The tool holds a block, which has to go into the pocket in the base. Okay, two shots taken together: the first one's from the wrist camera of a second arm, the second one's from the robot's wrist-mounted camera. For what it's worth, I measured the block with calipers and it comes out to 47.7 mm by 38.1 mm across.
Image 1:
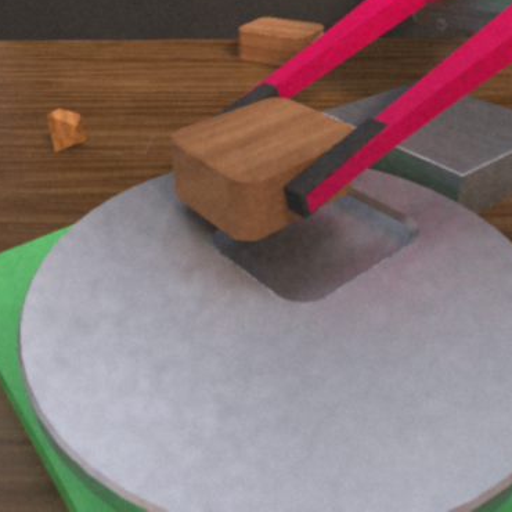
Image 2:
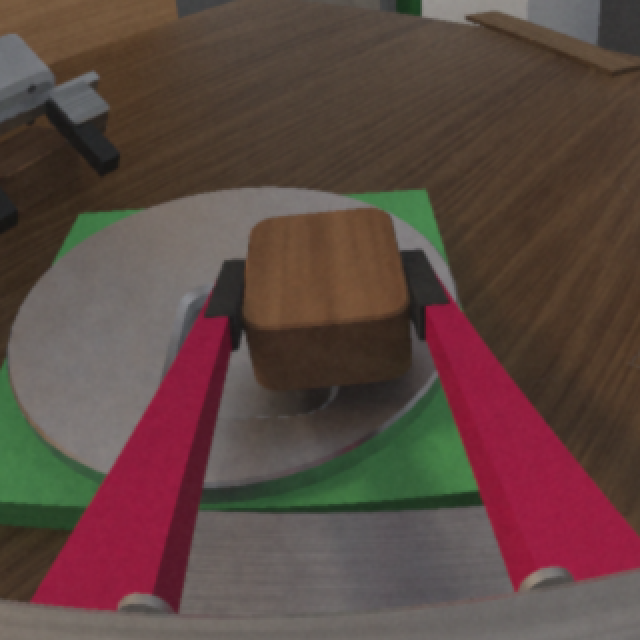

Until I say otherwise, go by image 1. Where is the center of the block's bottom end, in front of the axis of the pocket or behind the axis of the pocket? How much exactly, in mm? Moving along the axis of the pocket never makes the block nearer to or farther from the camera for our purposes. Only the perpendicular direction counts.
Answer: behind, 14.9 mm

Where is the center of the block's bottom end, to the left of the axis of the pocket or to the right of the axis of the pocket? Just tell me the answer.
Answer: left

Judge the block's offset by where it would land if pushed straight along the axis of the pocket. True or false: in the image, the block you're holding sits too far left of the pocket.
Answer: True

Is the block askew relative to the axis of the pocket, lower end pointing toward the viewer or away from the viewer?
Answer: away

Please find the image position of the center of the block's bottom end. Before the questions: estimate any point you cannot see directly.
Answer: (263,189)

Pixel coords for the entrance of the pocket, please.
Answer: (312,230)

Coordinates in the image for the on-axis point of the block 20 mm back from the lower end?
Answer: (264,132)

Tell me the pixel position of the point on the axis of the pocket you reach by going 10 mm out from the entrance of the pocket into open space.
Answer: (314,201)

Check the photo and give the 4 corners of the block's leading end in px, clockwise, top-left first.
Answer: (169,191), (276,146), (356,188), (245,247)

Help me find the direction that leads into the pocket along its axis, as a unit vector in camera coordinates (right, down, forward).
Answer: [0.02, 0.87, 0.49]

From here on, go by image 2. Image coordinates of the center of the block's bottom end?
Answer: (330,323)

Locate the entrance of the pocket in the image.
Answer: (251,341)

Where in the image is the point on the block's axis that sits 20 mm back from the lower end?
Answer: (322,260)

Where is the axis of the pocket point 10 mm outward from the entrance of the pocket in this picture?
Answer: (245,312)

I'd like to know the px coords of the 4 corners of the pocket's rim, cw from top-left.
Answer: (188,287), (326,279), (332,407), (160,414)

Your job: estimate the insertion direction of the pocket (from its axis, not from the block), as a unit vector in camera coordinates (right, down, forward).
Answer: [0.04, 0.87, 0.50]

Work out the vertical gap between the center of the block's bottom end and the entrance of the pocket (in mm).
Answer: 4.2 mm

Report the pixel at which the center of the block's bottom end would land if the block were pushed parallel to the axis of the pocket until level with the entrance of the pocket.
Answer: (331,335)

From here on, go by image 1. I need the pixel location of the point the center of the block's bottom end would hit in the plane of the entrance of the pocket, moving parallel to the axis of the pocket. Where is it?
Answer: (263,201)

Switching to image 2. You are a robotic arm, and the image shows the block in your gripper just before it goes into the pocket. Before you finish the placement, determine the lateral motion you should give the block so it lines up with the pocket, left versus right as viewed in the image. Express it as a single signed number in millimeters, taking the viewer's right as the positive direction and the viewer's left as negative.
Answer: -21.2 mm

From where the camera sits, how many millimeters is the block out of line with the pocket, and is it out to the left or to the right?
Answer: 21.2 mm, to the right
